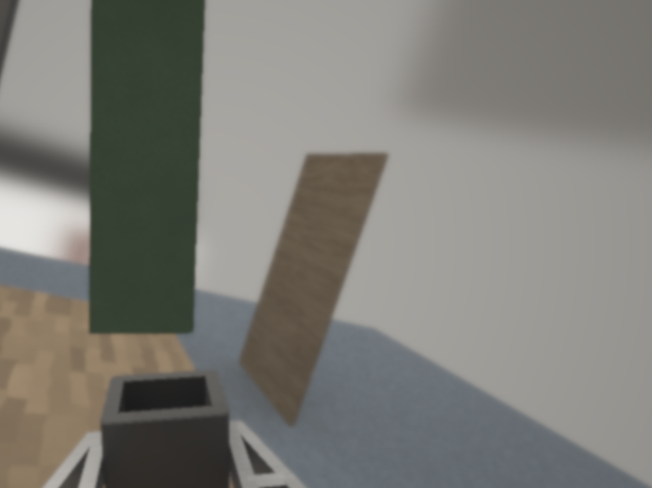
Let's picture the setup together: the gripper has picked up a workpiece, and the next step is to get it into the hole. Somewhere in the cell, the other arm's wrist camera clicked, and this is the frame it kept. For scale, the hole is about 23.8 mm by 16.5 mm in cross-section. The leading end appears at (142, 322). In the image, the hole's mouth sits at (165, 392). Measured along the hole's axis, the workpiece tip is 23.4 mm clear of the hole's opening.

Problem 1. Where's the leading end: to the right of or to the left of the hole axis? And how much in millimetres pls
5 mm left
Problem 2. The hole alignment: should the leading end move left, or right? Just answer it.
right
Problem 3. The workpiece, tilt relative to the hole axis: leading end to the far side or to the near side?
near side
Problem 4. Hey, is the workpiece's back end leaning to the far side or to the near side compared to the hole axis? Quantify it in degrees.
2 degrees to the far side
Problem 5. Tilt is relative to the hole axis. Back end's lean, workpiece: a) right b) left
a
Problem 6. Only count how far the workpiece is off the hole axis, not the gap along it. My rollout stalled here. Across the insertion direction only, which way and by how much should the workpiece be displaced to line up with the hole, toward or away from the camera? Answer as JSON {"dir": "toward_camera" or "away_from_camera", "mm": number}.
{"dir": "away_from_camera", "mm": 9}
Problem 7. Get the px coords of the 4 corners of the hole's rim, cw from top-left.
(123, 381), (205, 375), (212, 406), (117, 413)
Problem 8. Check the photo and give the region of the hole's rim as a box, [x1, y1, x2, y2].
[117, 375, 212, 413]
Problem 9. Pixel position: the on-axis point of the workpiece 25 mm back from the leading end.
(145, 219)
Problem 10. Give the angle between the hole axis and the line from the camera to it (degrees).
61
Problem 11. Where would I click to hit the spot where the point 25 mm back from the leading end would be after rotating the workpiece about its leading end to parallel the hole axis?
(138, 220)
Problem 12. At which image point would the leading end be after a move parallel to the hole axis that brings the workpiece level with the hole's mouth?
(146, 412)
